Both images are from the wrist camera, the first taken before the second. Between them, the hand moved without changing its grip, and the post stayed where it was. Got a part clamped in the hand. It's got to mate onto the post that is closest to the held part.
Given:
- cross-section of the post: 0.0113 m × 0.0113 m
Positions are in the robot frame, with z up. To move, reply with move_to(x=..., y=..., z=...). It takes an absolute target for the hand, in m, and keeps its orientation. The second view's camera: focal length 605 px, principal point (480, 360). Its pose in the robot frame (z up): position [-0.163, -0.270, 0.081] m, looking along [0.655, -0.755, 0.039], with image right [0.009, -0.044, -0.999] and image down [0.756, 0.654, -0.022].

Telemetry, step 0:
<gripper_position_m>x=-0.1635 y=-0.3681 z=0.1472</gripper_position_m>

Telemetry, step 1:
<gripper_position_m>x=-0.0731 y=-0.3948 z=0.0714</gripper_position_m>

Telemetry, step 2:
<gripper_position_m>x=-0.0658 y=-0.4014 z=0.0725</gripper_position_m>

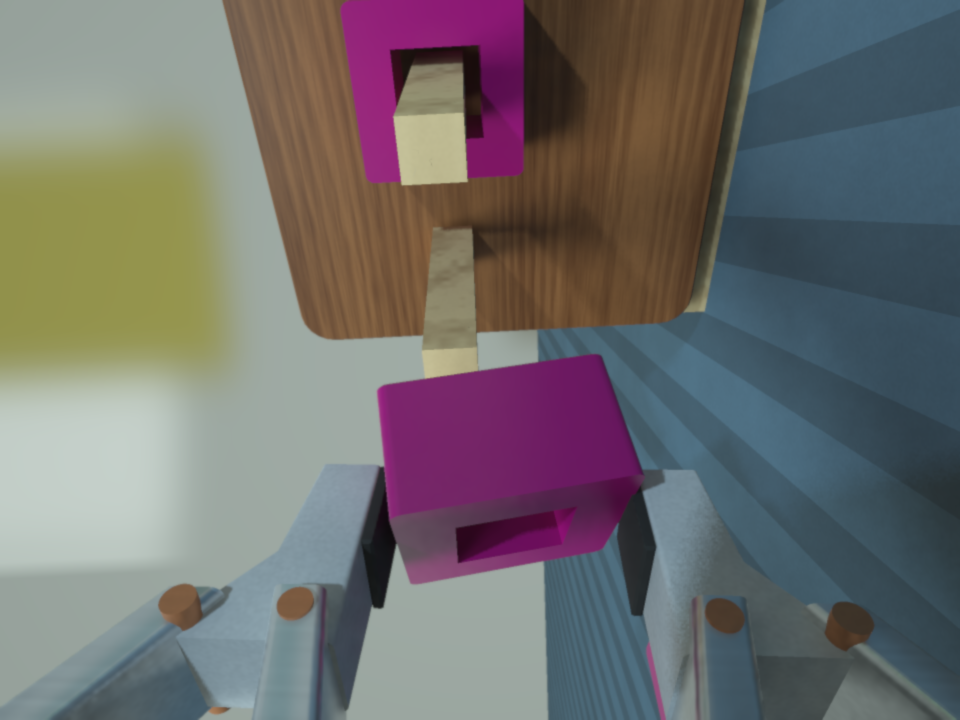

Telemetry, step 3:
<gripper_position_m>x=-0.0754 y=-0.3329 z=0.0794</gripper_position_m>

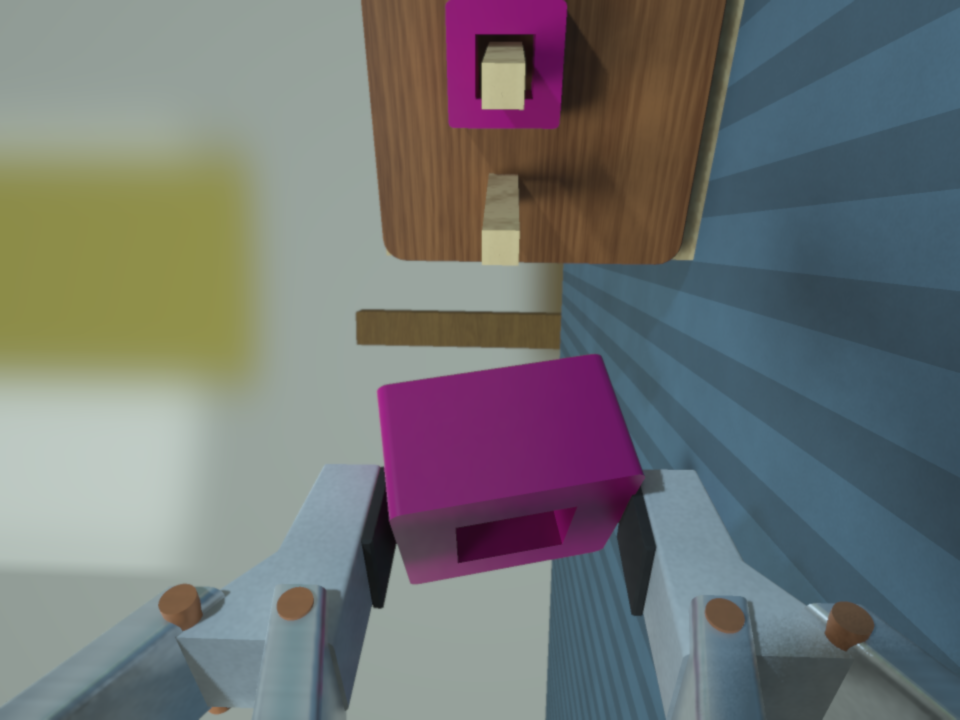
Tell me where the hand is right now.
x=-0.0754 y=-0.3329 z=0.0794

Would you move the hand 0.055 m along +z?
move_to(x=-0.0754, y=-0.3329, z=0.1344)

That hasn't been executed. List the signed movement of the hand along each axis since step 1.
x=-0.0023 y=0.0619 z=0.0080

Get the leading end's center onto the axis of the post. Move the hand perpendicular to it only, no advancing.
move_to(x=-0.0757, y=-0.3329, z=0.0786)
